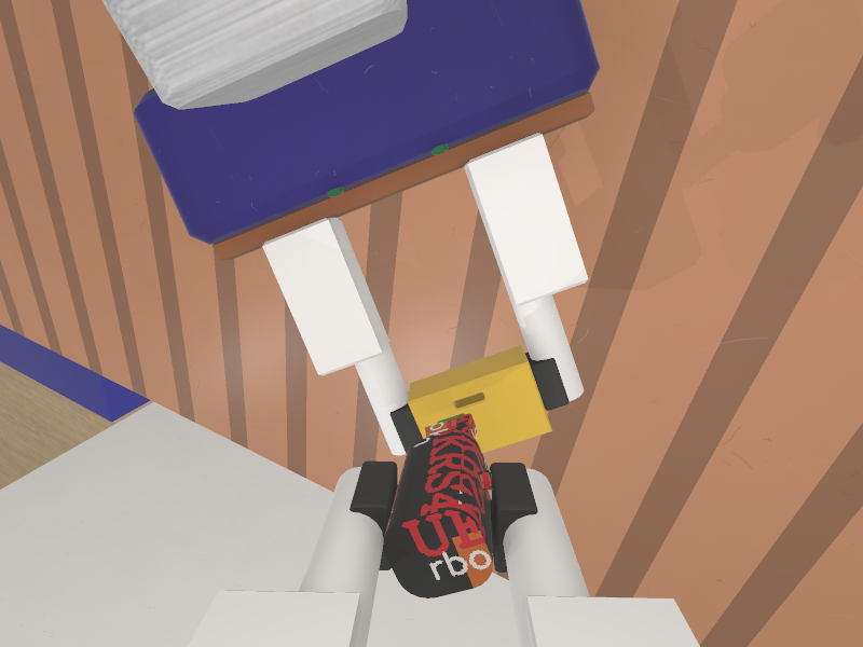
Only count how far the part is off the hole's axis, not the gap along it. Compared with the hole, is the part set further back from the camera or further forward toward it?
Further back

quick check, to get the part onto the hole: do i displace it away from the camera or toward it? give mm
toward the camera, 3.2 mm

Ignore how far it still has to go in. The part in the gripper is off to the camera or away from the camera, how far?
Away from the camera, 3.2 mm.

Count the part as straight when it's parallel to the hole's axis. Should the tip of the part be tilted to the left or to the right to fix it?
The tip should be tilted to the left.

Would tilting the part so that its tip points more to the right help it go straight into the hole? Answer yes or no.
no

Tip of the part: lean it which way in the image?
Left

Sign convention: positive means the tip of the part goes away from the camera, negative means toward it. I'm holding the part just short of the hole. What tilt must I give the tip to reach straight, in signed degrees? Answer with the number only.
-2

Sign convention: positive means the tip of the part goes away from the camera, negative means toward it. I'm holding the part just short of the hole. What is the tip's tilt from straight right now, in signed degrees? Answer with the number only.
2

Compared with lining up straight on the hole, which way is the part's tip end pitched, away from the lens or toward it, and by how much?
Away from the lens, 2°

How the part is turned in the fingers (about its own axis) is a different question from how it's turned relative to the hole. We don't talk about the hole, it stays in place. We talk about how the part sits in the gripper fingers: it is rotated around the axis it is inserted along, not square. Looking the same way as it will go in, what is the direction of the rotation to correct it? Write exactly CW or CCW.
CW

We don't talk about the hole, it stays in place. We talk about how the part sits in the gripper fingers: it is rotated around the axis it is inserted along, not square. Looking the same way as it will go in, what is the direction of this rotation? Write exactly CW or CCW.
CCW

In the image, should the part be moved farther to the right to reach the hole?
Yes
